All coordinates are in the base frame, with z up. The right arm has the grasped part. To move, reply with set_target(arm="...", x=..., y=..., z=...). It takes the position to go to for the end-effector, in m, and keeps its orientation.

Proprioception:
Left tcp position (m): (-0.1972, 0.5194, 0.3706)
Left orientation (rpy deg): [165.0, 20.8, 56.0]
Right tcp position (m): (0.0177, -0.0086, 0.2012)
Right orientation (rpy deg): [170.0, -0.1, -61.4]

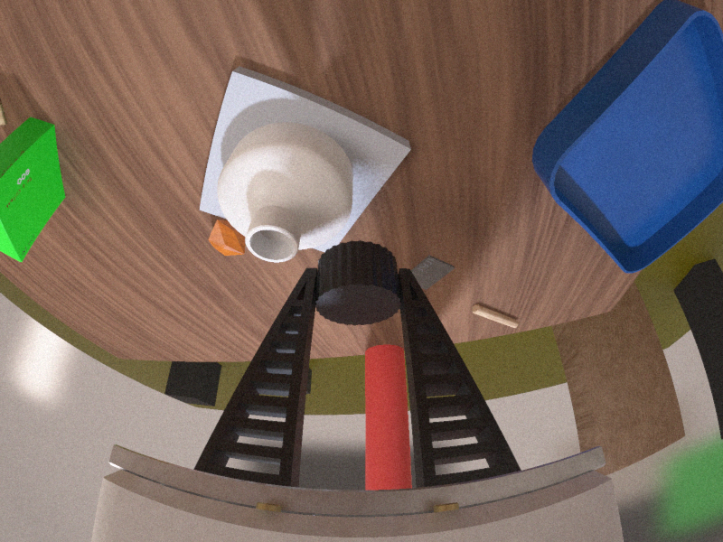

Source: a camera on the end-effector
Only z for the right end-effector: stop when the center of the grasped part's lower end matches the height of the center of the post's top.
set_target(arm="right", x=0.0177, y=-0.0086, z=0.1932)
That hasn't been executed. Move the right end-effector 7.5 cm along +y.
set_target(arm="right", x=0.0177, y=0.0664, z=0.2012)
